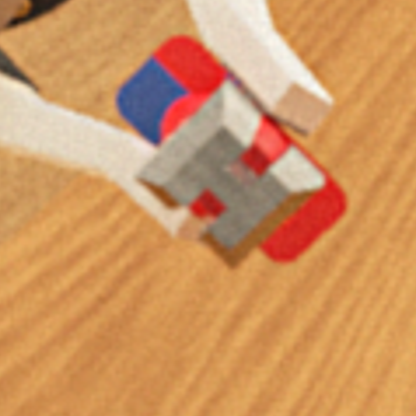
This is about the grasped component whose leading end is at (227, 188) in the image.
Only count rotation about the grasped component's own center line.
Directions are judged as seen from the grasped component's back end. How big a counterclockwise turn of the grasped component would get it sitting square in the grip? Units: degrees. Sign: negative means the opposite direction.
-7
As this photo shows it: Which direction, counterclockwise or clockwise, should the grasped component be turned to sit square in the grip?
counterclockwise
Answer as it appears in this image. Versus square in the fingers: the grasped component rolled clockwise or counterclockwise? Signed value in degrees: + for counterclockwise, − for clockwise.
-7
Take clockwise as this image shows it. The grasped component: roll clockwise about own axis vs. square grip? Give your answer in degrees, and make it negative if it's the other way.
7
